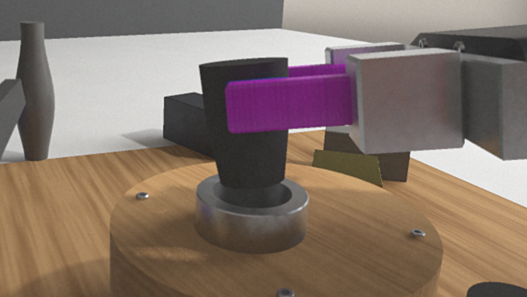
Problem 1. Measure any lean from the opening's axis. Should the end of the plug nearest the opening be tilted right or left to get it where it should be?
left
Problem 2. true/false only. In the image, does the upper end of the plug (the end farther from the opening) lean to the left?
true
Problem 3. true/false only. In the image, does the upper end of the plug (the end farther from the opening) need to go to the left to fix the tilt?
false
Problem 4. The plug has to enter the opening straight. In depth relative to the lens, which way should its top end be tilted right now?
Toward the lens
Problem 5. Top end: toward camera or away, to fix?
toward
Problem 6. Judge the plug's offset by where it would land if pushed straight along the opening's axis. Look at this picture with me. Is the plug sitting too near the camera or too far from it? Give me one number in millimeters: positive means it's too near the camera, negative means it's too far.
+6 mm
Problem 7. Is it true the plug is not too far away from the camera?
Yes
